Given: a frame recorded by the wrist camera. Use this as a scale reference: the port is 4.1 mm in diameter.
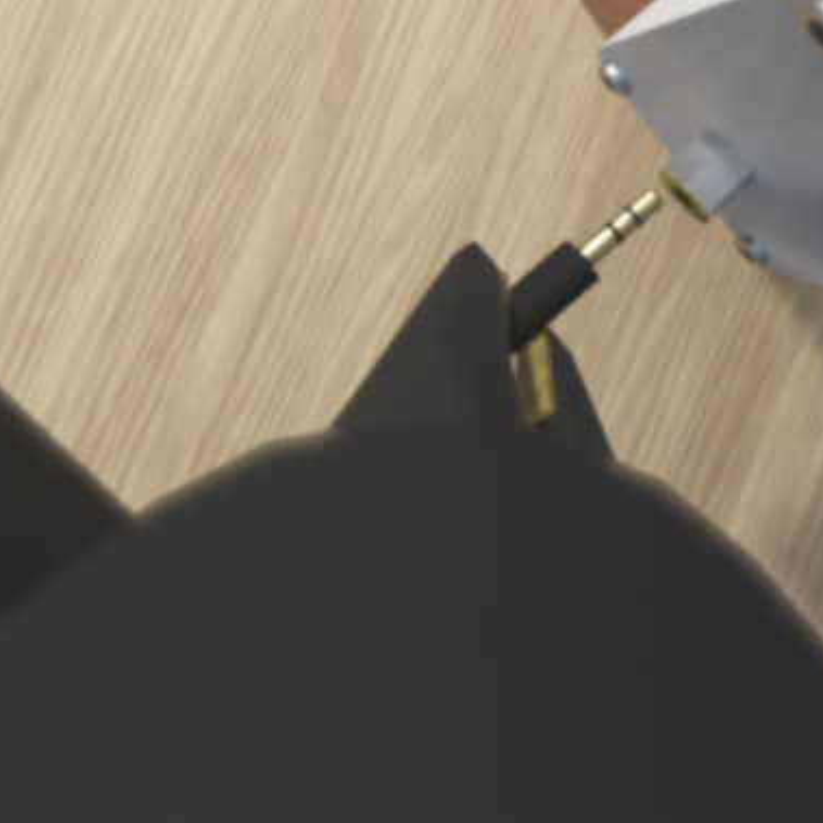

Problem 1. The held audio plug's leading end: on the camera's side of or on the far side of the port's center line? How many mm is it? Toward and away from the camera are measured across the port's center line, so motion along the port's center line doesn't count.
Far side, 0.6 mm
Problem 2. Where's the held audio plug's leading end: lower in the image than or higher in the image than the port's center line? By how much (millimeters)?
Higher, 2.7 mm
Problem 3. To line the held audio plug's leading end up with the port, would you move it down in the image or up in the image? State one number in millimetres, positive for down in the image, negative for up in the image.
2.7
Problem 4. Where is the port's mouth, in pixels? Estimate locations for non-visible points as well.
[683, 197]
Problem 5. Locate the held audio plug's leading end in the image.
[656, 195]
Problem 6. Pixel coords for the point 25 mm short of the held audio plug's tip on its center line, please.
[522, 311]
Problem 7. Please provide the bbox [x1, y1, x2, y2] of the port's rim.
[673, 186, 693, 208]
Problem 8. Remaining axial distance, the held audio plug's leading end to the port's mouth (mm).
2.5 mm
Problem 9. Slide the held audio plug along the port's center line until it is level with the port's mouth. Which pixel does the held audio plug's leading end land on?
[669, 183]
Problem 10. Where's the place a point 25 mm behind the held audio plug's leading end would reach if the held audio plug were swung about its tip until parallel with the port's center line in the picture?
[524, 313]
